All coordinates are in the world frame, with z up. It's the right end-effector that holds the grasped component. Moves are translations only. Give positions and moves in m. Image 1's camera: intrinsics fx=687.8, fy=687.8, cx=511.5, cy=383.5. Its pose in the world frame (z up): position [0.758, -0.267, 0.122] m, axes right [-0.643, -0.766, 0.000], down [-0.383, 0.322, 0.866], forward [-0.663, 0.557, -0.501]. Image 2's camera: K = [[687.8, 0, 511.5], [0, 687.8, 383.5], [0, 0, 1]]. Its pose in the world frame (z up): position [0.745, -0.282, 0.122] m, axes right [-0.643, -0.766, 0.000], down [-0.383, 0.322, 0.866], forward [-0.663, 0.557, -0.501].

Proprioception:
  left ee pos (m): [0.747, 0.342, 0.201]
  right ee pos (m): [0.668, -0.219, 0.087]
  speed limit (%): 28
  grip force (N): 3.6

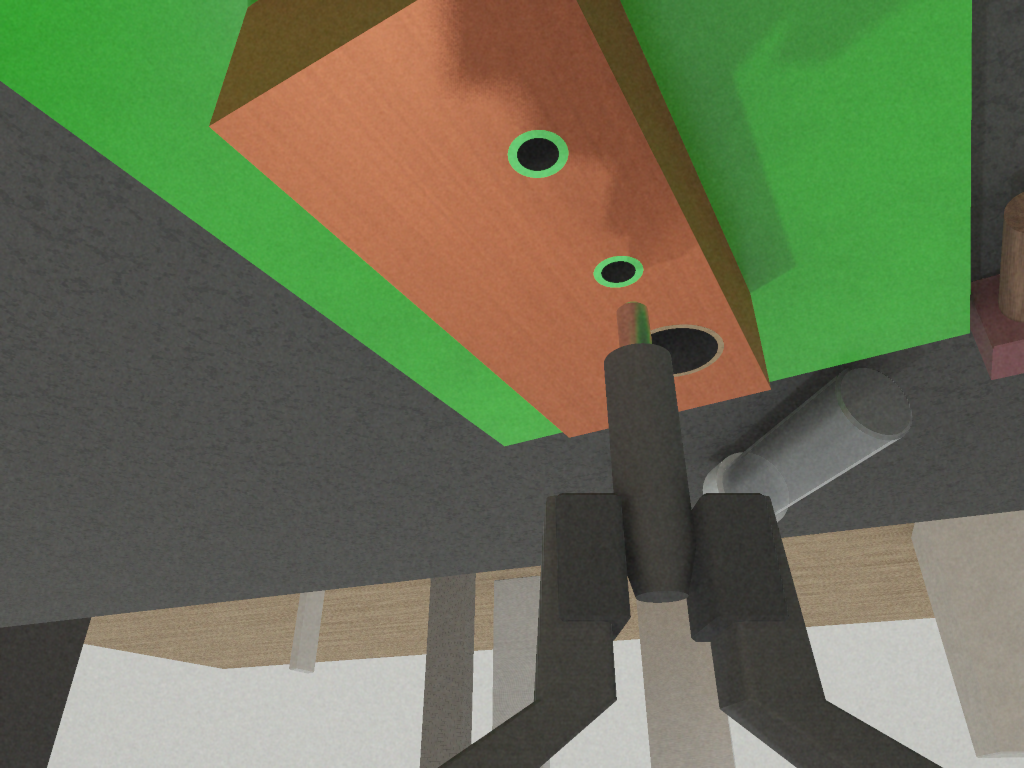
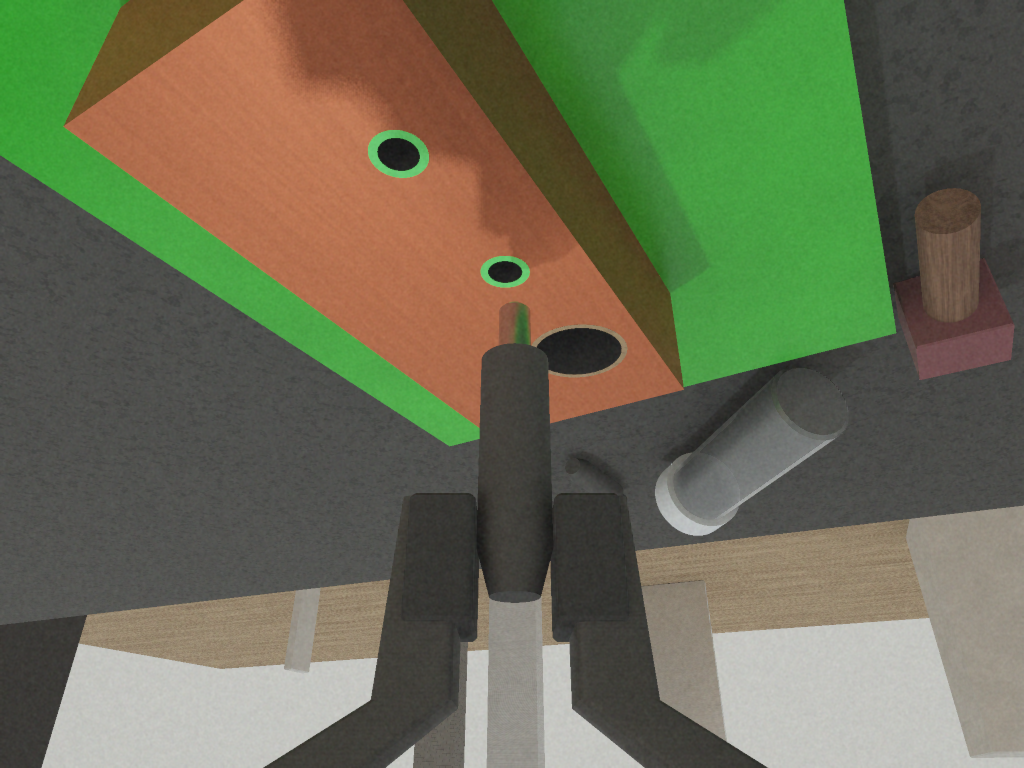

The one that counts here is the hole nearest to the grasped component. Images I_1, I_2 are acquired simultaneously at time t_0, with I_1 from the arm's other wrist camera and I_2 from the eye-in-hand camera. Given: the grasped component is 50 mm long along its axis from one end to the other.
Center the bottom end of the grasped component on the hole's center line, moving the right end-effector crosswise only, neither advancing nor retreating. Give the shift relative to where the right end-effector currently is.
[0.001, 0.001, 0.000]
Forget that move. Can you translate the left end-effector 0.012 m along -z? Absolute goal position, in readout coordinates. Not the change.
[0.747, 0.342, 0.189]
